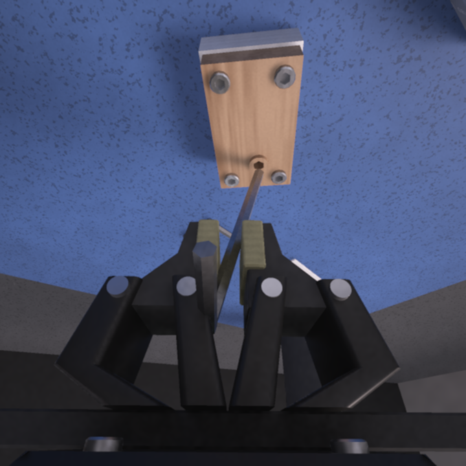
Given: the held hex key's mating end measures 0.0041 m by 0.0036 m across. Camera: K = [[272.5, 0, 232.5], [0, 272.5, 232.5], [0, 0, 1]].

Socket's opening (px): [258, 165]
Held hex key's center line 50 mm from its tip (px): [229, 261]
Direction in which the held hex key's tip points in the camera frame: [0.24, -0.65, 0.72]
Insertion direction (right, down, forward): [0.01, -0.79, 0.61]
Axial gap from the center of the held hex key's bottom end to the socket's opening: 4.3 mm
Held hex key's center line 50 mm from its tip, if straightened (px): [268, 283]
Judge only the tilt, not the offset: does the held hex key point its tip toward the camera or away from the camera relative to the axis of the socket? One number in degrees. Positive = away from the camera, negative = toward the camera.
12.3
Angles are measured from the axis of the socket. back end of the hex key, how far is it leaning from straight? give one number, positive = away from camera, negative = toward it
-12.3°
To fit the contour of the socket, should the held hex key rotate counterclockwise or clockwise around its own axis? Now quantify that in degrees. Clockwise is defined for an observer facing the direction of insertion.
Unclear from this view: probably between 5.0 degrees clockwise and 25.0 degrees counterclockwise. I'd look again from closer, or from another side.
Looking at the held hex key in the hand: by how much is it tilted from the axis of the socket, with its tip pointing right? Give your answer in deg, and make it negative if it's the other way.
11.8
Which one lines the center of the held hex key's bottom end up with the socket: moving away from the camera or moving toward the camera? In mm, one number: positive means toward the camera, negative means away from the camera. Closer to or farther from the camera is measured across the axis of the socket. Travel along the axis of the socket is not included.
0.2
